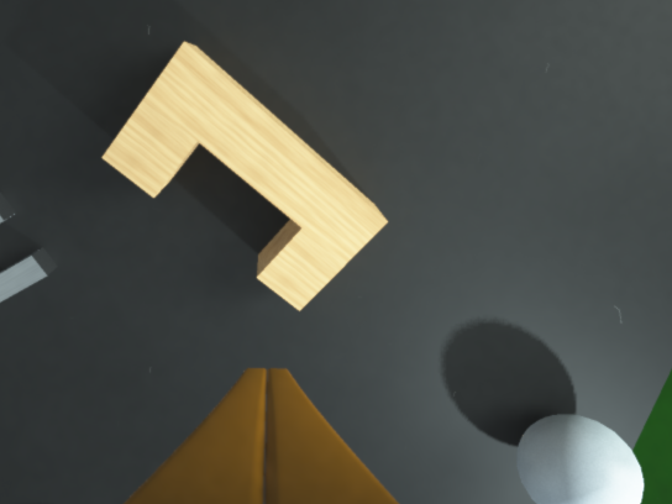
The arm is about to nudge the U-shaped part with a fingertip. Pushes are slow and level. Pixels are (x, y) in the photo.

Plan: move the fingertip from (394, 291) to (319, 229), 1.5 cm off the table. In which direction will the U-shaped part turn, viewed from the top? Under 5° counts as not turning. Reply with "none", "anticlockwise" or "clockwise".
none
